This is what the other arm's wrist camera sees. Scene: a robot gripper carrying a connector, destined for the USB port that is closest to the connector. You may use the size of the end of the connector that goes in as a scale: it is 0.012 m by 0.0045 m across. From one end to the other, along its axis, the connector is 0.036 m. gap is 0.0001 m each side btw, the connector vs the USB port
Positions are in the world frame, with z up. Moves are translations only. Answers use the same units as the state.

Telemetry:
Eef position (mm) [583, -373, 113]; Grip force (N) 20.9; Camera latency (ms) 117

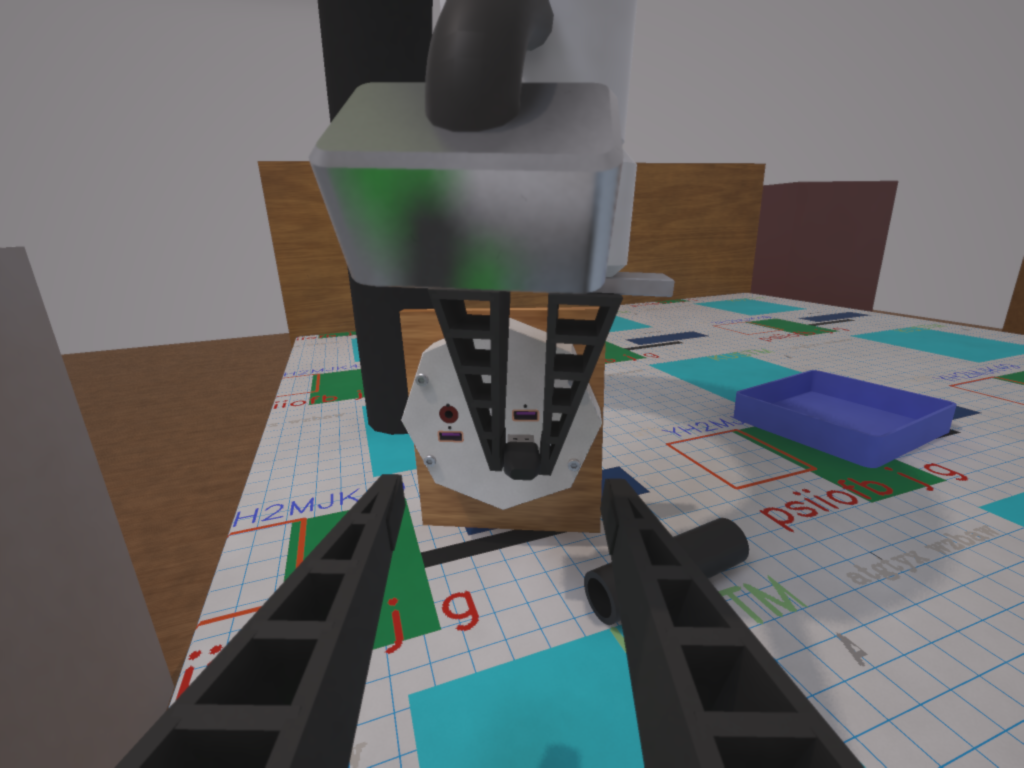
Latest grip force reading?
20.9 N
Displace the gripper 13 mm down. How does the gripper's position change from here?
[0, 0, -13]
